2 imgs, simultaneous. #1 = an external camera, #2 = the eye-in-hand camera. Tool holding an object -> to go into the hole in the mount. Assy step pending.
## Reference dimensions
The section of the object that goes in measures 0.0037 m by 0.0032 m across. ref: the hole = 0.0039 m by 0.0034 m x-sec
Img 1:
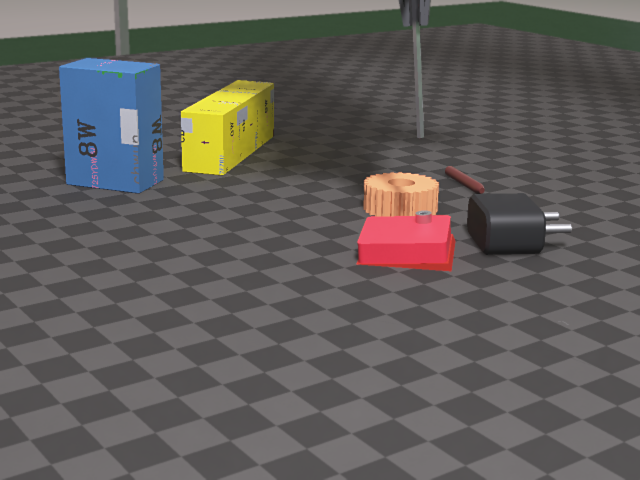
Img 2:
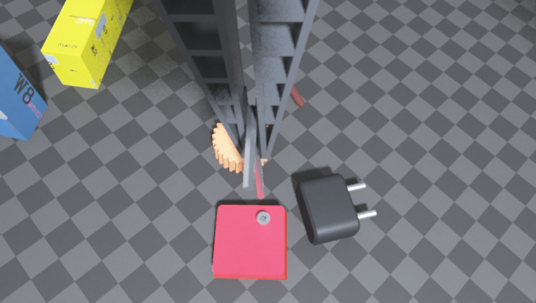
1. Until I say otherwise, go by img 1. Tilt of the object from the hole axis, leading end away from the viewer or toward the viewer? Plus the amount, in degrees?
0°
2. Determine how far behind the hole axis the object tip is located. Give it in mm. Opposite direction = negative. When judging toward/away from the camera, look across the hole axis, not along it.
-0.1
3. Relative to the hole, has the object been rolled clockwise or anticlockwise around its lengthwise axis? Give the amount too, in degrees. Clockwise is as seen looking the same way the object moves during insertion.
Hard to tell from this view: somewhere between 11° clockwise and 29° anticlockwise. A closer look or another angle would help.
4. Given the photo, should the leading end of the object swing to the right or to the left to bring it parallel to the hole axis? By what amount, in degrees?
0°
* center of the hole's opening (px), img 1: (423, 212)
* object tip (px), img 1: (420, 137)
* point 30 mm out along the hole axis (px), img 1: (421, 152)
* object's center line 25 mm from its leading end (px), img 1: (418, 85)
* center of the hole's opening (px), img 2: (263, 218)
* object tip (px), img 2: (261, 196)
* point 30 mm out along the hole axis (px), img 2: (261, 200)
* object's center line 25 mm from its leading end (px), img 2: (259, 176)
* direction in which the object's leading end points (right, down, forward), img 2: [0.02, 0.46, 0.89]
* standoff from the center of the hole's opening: 37.3 mm
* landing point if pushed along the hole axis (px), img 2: (263, 218)
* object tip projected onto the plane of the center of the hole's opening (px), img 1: (423, 212)
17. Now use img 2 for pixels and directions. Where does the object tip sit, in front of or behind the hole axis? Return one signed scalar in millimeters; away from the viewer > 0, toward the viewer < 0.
-0.1
